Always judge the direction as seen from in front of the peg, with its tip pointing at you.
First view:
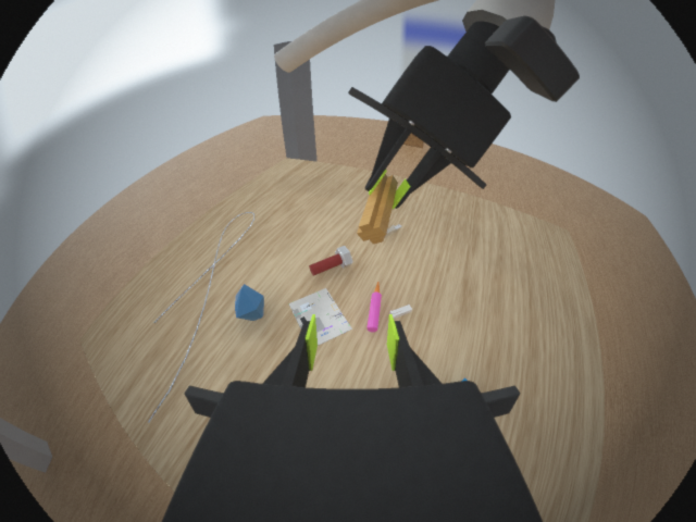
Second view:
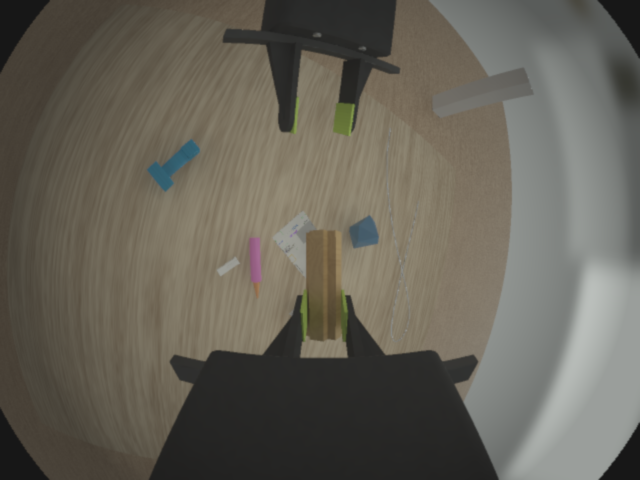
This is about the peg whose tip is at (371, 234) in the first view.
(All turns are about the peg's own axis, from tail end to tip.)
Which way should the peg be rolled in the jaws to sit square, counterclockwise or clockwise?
counterclockwise
